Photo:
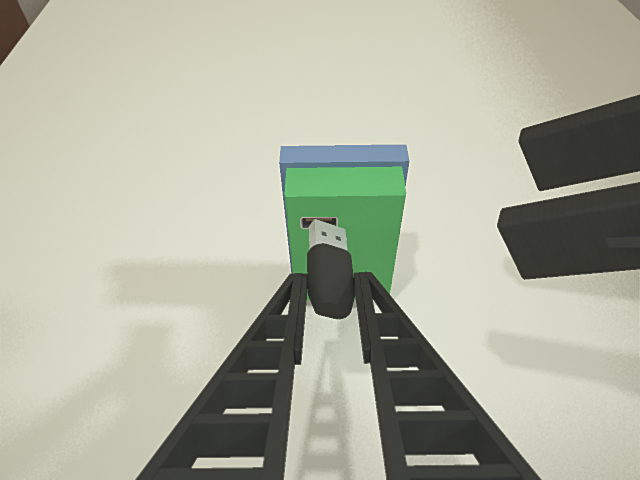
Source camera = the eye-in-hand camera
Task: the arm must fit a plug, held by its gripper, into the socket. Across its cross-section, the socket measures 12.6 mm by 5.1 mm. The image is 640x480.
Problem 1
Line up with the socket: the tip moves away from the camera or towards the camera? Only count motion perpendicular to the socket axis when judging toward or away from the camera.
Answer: away

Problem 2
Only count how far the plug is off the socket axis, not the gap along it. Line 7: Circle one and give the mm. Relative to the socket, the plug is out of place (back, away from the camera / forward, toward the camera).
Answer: Forward, toward the camera, 7 mm

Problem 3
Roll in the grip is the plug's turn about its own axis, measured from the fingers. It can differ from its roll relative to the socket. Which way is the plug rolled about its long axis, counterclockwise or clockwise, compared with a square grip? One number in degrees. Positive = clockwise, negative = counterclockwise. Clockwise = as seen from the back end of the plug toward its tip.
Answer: 29

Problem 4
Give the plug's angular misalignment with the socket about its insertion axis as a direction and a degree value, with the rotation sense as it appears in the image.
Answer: clockwise 28 deg

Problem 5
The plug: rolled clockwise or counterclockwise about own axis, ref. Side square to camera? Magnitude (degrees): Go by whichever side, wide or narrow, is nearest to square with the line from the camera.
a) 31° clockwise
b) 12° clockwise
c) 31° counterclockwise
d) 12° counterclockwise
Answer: a

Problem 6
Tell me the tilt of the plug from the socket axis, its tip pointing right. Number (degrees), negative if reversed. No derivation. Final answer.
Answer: -3

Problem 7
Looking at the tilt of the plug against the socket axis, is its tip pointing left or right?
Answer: left

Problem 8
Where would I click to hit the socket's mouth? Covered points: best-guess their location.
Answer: (318, 222)

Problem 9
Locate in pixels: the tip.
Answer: (327, 227)

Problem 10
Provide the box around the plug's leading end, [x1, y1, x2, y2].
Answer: [308, 218, 345, 236]

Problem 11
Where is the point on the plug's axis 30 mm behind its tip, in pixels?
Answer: (332, 300)

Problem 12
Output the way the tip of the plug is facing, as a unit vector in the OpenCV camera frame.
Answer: [-0.04, -0.75, 0.66]

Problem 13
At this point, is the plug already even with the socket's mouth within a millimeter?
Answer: no

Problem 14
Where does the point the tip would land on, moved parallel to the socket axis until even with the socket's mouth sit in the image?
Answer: (326, 208)
